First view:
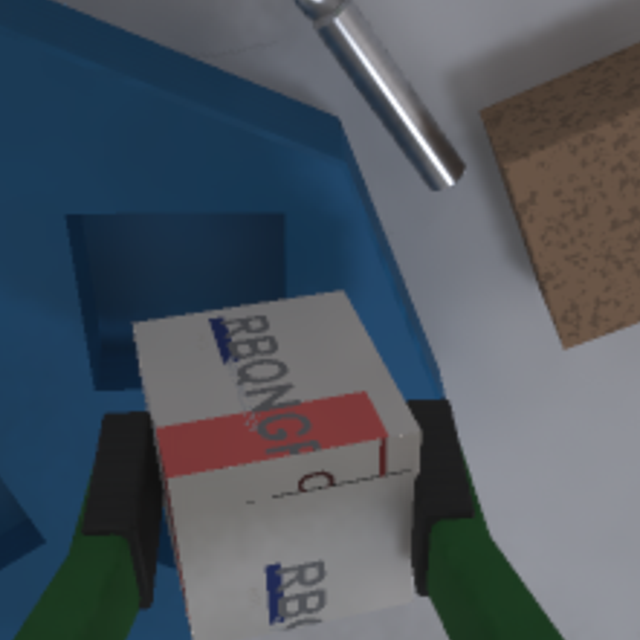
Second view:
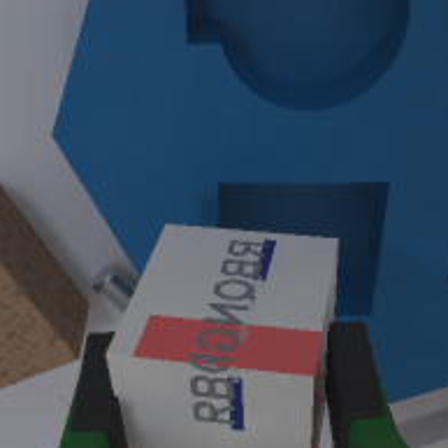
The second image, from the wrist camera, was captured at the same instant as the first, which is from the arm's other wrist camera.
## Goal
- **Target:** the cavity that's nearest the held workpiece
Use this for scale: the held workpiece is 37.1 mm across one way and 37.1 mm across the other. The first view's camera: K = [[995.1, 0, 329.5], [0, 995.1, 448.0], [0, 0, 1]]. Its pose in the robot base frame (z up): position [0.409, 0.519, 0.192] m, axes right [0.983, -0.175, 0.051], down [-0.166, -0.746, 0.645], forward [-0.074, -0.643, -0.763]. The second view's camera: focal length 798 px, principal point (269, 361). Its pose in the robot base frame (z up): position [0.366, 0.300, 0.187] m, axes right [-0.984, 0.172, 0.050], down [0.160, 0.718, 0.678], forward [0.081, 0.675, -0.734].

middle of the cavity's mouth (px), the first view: (184, 307)
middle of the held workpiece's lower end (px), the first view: (247, 392)
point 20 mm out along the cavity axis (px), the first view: (177, 365)
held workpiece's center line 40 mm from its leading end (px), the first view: (299, 541)
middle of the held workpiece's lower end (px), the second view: (253, 300)
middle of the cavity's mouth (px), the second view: (300, 254)
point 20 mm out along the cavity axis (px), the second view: (306, 304)
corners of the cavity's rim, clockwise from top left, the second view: (217, 183), (389, 182), (371, 316), (220, 318)
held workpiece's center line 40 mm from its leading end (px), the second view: (215, 431)
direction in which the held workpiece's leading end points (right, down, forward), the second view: [0.17, -0.68, 0.72]
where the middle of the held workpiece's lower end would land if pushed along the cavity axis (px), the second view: (249, 241)
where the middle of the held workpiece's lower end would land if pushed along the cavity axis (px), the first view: (248, 323)
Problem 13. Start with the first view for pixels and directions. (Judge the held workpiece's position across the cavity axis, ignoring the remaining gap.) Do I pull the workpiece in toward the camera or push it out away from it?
Pull it in toward the camera, 2.7 mm.
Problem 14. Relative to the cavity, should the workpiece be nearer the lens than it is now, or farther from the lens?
Nearer
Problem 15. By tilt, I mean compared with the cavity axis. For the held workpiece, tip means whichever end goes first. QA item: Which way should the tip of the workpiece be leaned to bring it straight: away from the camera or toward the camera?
The tip should be leaned 2° toward the camera.
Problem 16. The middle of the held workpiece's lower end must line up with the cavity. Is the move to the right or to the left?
left
